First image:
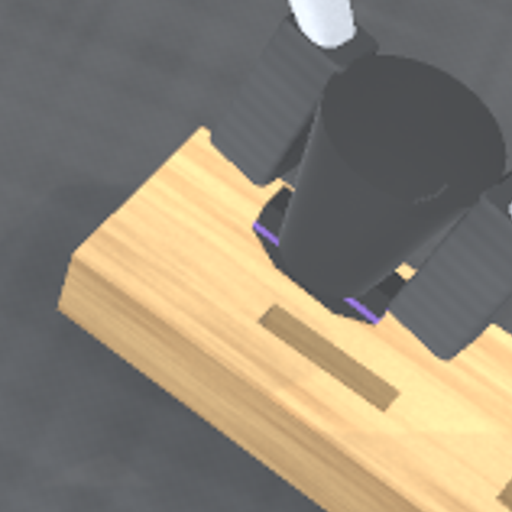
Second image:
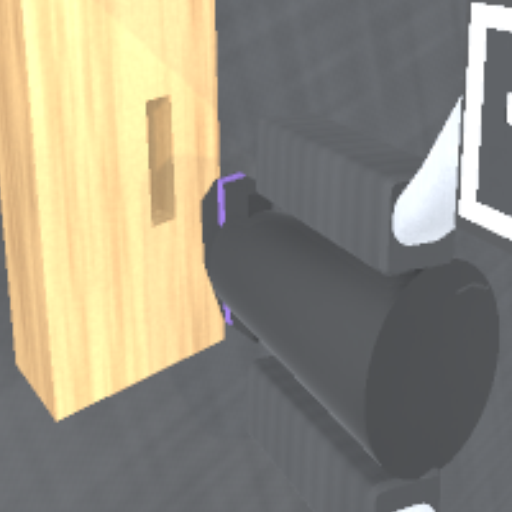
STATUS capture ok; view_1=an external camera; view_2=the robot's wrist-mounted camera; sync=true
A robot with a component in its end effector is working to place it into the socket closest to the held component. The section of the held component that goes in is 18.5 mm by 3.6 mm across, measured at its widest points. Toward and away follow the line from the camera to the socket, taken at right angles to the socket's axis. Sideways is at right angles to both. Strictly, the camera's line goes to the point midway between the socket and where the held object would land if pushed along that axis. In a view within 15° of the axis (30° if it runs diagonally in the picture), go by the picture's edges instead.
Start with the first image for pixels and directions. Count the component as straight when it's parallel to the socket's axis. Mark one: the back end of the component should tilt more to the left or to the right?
left
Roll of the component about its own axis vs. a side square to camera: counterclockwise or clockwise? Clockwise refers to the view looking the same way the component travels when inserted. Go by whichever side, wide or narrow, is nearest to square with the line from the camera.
clockwise
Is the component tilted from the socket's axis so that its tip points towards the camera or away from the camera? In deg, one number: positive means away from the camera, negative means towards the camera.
+1
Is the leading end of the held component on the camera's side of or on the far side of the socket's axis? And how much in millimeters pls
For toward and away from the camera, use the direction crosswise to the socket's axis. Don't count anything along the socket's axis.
far side, 1 mm
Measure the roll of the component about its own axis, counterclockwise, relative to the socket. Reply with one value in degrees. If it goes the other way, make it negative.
-1
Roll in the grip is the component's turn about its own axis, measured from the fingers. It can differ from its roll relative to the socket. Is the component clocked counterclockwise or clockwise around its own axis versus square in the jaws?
counterclockwise
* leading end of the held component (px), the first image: (307, 286)
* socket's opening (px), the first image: (328, 356)
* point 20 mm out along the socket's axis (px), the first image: (372, 272)
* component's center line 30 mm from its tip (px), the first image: (395, 156)
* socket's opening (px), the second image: (161, 161)
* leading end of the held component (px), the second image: (207, 232)
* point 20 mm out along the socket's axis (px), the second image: (255, 221)
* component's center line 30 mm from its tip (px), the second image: (390, 341)
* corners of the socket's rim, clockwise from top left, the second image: (145, 101), (170, 94), (175, 218), (151, 227)
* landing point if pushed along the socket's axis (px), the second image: (163, 200)
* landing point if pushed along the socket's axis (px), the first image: (287, 328)
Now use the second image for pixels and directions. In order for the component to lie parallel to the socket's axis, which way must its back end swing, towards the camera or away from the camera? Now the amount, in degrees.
away, 3°
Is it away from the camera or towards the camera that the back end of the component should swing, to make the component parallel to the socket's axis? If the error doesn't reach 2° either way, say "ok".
away
